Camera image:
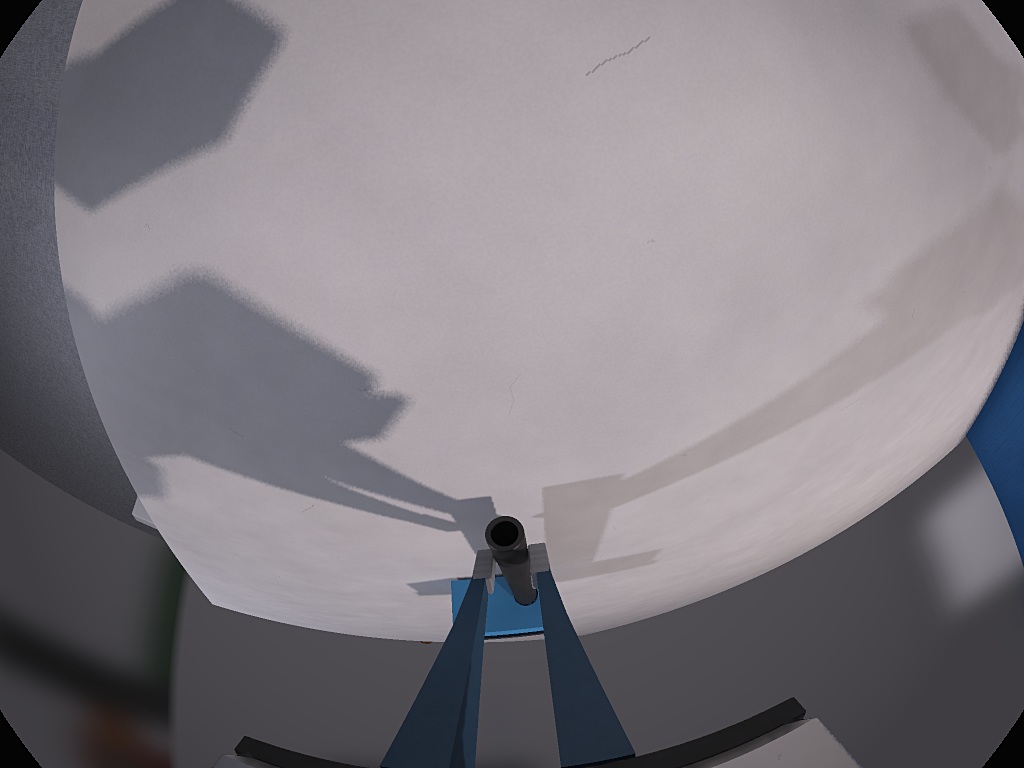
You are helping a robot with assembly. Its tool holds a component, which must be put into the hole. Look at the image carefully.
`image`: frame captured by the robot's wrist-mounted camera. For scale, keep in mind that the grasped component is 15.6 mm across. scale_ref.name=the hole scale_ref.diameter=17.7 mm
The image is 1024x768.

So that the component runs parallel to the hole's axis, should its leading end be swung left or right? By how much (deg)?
0 deg
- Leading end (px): (525, 594)
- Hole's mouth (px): (525, 593)
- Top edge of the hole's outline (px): (525, 581)
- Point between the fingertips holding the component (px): (511, 553)
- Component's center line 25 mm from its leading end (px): (523, 587)
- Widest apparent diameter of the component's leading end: 22 px
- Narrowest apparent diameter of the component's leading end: 20 px
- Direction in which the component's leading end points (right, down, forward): [0.09, 0.67, 0.74]

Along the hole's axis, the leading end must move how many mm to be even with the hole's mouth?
Unclear when looking along the axis: roughly 0 to 16 mm. A look from the side would settle it.
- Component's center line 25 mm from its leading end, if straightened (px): (523, 587)
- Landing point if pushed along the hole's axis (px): (525, 594)
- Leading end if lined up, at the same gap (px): (525, 592)
